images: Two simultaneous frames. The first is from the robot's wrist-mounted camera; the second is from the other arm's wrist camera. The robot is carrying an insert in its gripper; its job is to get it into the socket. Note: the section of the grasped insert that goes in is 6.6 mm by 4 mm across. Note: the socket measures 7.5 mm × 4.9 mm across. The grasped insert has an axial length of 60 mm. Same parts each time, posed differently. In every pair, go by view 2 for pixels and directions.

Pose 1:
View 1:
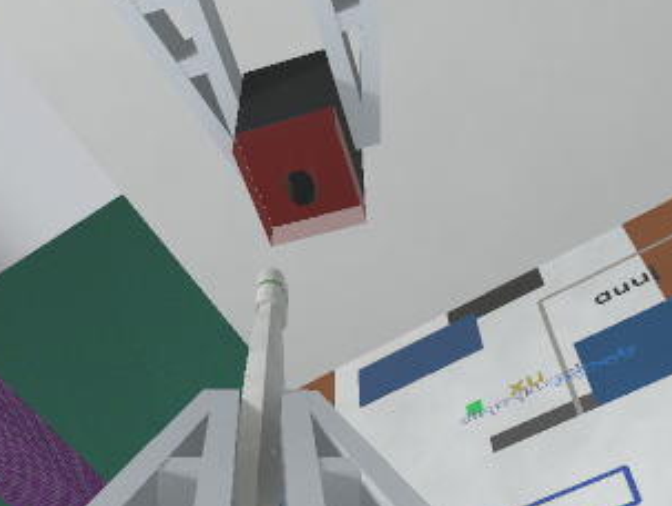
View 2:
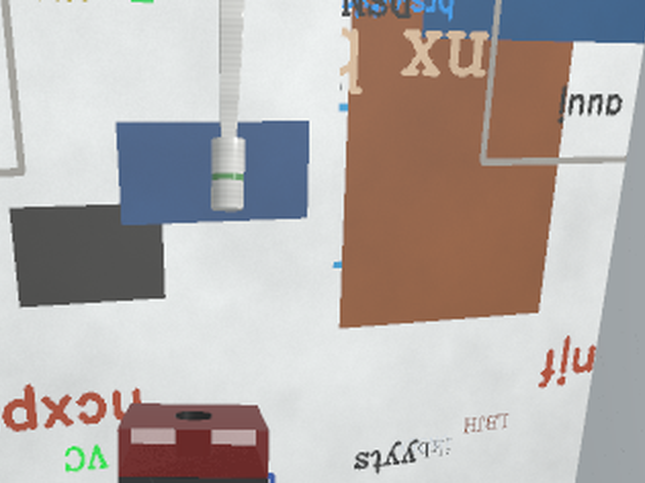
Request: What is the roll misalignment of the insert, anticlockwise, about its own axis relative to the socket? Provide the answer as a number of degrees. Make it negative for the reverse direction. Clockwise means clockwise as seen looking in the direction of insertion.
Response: -1.6
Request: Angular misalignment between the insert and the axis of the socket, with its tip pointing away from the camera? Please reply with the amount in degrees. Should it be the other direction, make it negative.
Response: 0.6
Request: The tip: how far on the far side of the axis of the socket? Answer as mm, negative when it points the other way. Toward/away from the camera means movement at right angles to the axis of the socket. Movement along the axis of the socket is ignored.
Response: 0
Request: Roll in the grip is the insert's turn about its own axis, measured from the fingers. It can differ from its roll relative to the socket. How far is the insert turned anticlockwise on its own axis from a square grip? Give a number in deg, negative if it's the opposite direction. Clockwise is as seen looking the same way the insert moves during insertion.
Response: 18.0
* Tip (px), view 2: x=226, y=209
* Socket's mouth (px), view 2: x=193, y=415
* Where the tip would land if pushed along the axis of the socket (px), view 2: x=223, y=416

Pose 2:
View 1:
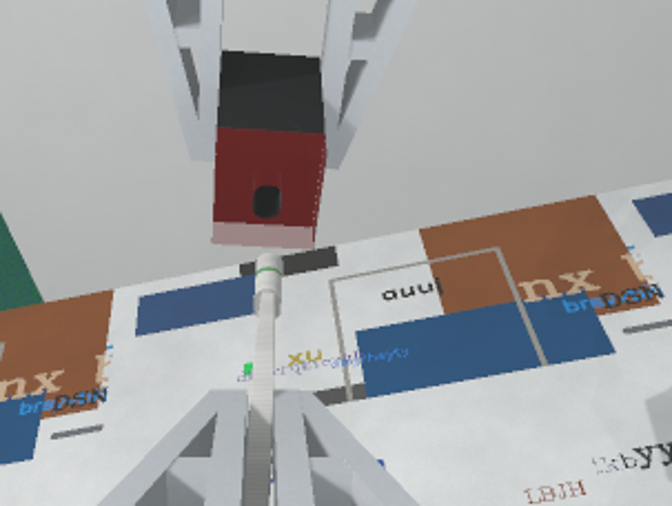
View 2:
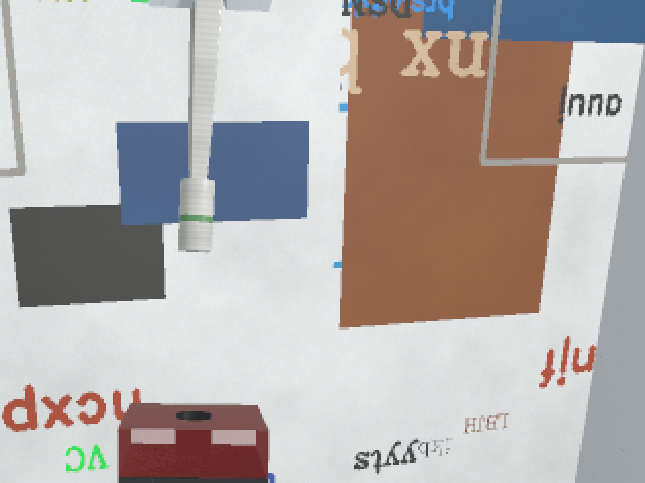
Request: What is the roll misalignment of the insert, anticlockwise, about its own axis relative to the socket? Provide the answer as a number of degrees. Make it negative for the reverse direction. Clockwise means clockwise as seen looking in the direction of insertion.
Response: 3.4
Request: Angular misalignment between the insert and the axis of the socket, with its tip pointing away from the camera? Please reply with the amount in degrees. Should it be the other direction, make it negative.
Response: -0.1
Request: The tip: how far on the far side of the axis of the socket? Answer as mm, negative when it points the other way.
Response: -4
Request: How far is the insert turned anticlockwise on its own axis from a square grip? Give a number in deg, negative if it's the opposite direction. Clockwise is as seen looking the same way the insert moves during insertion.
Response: 0.0
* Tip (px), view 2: x=194, y=250
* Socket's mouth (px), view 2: x=193, y=415
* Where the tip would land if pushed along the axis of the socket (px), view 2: x=192, y=421
